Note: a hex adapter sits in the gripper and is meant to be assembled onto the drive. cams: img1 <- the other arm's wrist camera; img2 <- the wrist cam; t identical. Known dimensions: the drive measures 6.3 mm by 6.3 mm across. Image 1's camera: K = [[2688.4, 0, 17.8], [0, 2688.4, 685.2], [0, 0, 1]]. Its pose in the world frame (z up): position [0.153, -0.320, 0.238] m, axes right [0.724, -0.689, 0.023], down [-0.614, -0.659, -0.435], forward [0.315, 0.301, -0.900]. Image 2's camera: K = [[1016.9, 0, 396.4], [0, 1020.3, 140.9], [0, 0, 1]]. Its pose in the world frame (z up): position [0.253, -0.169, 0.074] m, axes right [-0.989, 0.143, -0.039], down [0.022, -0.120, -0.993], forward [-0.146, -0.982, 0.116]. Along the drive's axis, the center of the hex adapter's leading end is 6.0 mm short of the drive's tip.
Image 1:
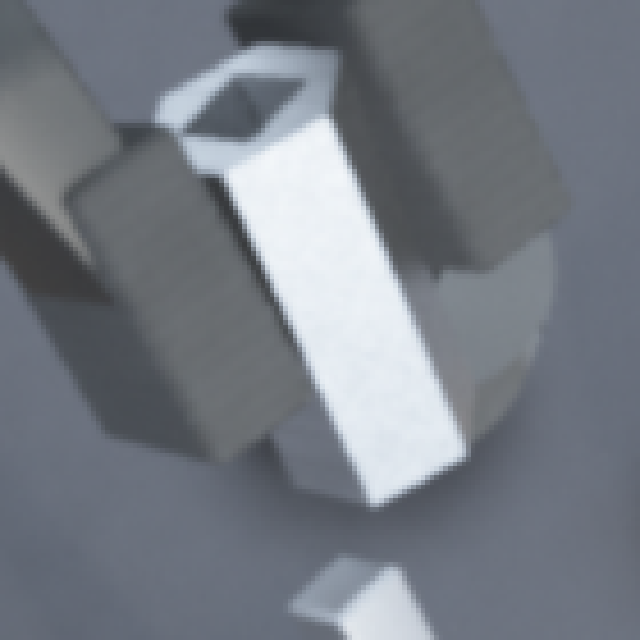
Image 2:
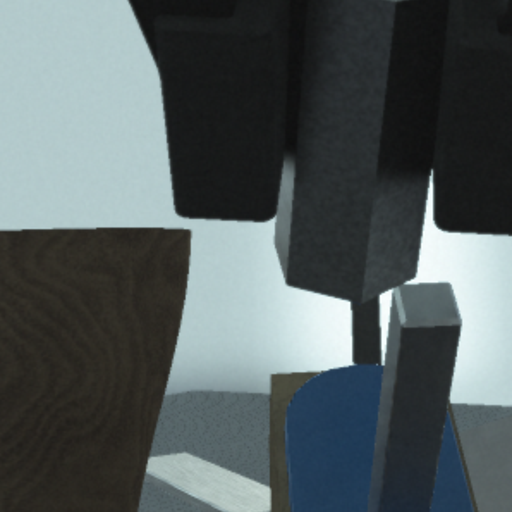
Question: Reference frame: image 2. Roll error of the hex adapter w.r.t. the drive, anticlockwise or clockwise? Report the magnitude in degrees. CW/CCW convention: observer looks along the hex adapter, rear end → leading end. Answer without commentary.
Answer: Anticlockwise, 5 deg
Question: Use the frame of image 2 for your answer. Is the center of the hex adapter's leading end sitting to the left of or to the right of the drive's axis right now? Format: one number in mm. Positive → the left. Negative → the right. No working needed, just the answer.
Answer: 8.7
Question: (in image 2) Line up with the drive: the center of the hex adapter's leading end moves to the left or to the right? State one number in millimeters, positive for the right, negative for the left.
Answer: 8.7
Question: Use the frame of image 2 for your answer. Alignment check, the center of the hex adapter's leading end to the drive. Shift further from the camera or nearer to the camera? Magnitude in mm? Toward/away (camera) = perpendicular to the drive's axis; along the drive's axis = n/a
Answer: Further, 2.4 mm
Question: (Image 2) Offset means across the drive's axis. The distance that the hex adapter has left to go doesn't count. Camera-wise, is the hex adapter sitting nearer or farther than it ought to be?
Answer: nearer
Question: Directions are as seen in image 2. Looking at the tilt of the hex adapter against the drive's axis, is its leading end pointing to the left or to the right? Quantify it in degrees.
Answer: Left, 1 deg
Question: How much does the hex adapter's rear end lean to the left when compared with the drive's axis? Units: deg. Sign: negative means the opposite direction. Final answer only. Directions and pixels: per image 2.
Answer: -1
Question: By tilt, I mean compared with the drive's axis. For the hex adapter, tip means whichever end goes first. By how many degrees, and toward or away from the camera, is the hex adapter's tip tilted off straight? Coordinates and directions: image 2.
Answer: 9 degrees, toward the camera.
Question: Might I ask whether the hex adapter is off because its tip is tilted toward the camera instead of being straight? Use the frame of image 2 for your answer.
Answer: Yes
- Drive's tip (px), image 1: [340, 584]
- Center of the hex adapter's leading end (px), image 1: [386, 439]
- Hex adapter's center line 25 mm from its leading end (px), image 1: [264, 159]
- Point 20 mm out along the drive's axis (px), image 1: [222, 357]
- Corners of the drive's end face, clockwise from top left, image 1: [291, 601], [341, 555], [390, 566], [339, 614]
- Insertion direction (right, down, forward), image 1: [0.46, 0.75, 0.48]
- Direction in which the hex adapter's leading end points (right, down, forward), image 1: [0.40, 0.68, 0.61]
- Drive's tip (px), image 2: [427, 300]
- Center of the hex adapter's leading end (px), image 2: [343, 262]
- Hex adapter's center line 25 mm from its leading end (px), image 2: [369, 19]
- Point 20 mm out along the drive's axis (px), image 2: [450, 140]
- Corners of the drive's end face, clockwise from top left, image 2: [397, 283], [447, 281], [458, 317], [406, 320]
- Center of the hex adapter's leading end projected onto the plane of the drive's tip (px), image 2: [340, 307]
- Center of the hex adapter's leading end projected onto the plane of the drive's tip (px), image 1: [419, 505]
